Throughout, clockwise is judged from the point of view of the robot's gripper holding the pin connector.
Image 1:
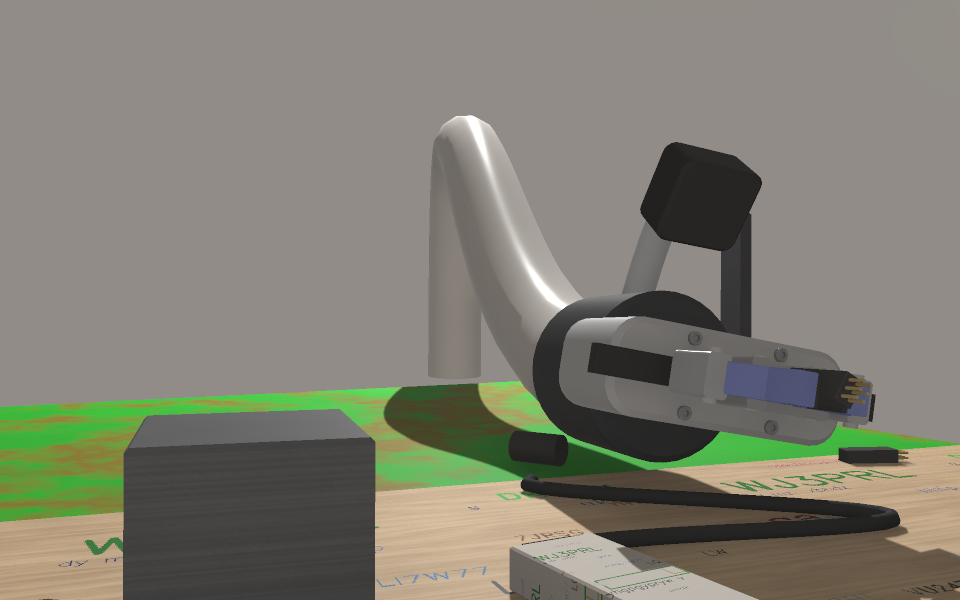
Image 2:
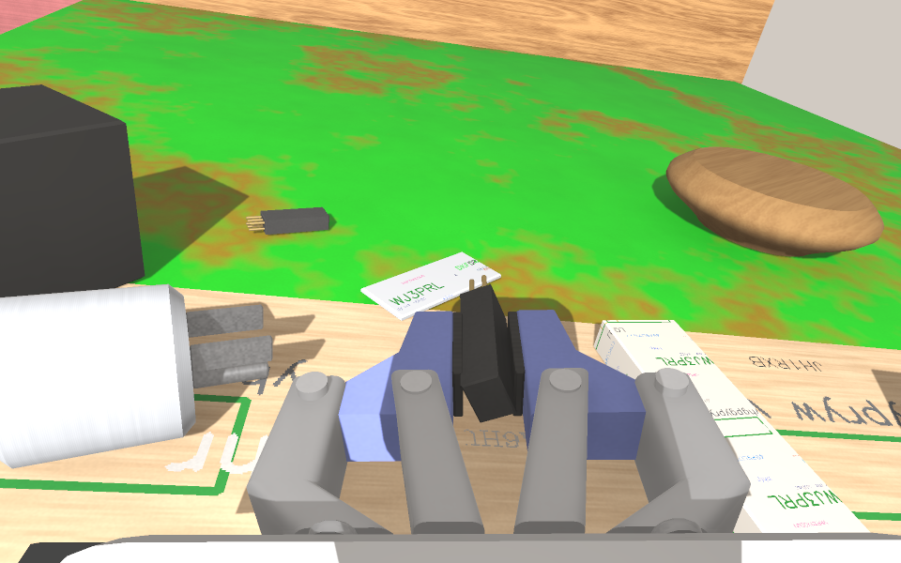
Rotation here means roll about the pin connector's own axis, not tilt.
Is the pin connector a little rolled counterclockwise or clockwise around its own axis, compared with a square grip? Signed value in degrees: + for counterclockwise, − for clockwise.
21
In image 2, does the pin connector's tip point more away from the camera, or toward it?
away
